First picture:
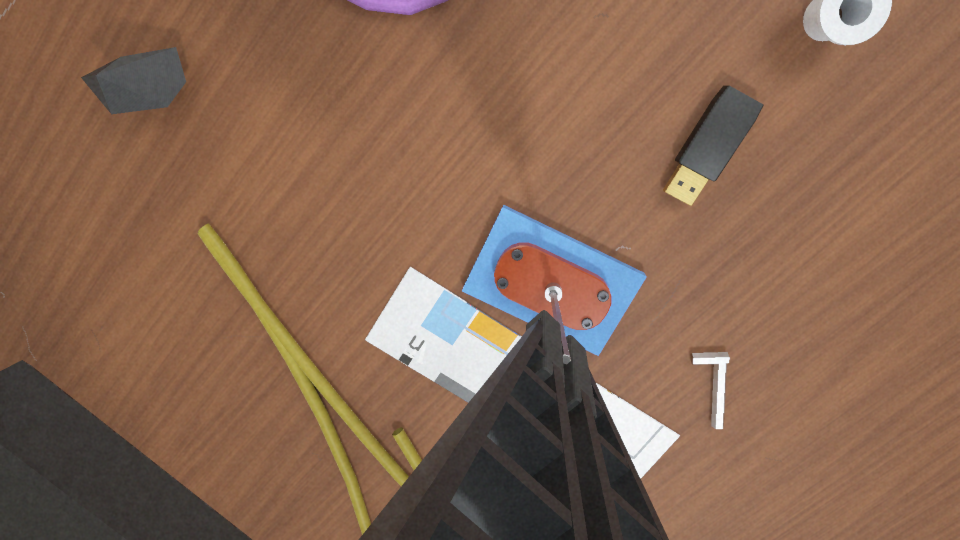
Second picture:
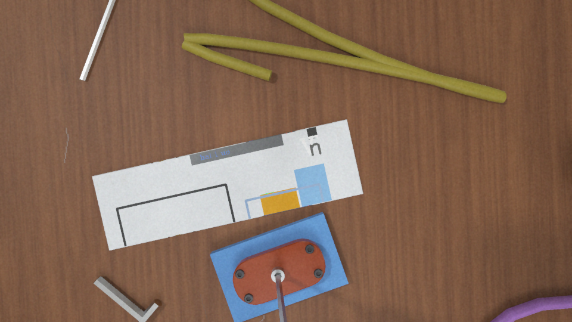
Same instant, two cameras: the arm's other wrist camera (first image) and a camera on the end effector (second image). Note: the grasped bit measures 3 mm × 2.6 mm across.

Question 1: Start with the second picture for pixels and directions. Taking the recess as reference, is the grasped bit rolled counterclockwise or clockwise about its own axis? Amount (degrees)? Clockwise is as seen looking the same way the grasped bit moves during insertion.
Unclear from this view: somewhere between 45° clockwise and 13° clockwise. I'd look again from closer, or from another side.
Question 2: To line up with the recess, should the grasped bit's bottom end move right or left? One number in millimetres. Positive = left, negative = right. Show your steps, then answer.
Tip at (277, 277), recess at (277, 276)
Gap along the axis ≈ 1.8 mm
Pushed straight in, it lands at (277, 276)
Its miss has a component of 0.1 px right
Scale that way ≈ 1.96 px/mm
Offset = 0.1 / 1.96 = 0.1 mm
Answer: 0.1
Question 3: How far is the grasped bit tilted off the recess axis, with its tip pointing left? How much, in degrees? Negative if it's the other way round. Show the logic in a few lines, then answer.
Tip at (277, 277)
30 mm back along its center line: (282, 311)
If it were straight, that would be at (276, 305)
The difference has a component of 6.1 px right
At about 2.43 px/mm, that's 6.1 / 2.43 = 2.5 mm
Its back end leans asin(2.5 / 30) = 5° that way, so its tip points left
Answer: 5
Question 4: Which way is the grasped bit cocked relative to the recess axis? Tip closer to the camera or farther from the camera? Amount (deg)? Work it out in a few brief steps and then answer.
Tip at (277, 277)
30 mm back along its center line: (282, 311)
If it were straight, that would be at (276, 305)
The difference has a component of 6.3 px farther from the camera
At about 2.42 px/mm, that's 6.3 / 2.42 = 2.6 mm
Its back end leans asin(2.6 / 30) = 5° that way, so its tip points closer to the camera
Answer: Closer, 5°
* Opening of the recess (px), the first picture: (553, 294)
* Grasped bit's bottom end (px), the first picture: (553, 295)
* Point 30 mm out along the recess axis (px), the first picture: (556, 323)
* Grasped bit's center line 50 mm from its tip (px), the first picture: (560, 332)
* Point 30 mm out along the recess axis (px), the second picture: (276, 302)
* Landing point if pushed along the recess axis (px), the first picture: (553, 294)
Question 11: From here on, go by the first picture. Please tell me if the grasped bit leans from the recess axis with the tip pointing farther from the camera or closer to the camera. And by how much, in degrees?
Farther, 7°
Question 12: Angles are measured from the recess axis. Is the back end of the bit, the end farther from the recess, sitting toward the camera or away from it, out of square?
Toward the camera
